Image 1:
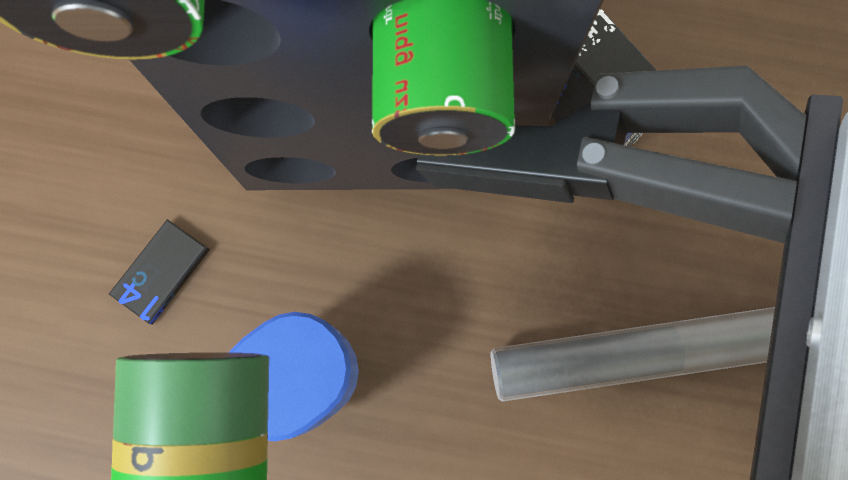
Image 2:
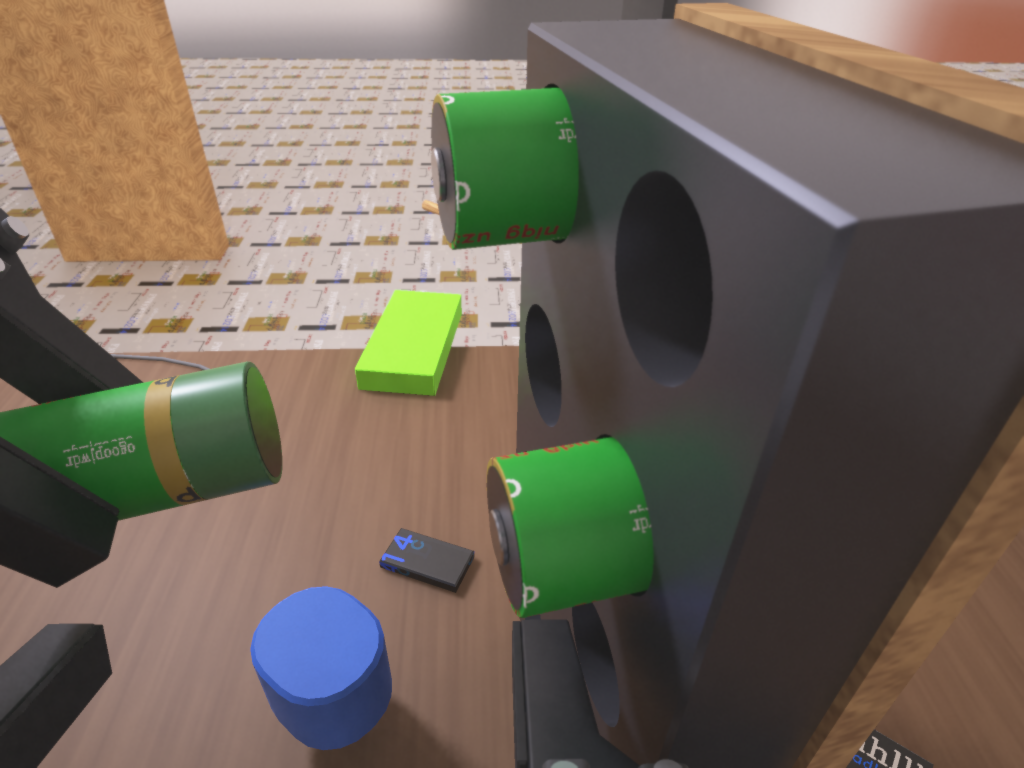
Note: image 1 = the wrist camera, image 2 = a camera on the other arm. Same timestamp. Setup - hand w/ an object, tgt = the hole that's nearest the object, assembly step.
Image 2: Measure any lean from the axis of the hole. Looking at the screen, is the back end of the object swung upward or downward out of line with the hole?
downward

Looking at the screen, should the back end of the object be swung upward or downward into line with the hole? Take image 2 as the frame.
upward

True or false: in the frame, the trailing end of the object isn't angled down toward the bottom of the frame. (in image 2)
False

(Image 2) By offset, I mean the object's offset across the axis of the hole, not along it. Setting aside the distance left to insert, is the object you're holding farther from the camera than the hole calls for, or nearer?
Farther

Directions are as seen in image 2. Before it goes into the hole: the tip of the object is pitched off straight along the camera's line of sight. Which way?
Toward the lens

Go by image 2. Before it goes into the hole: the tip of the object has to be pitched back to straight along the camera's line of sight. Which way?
Away from the lens

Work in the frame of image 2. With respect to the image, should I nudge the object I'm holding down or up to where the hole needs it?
up
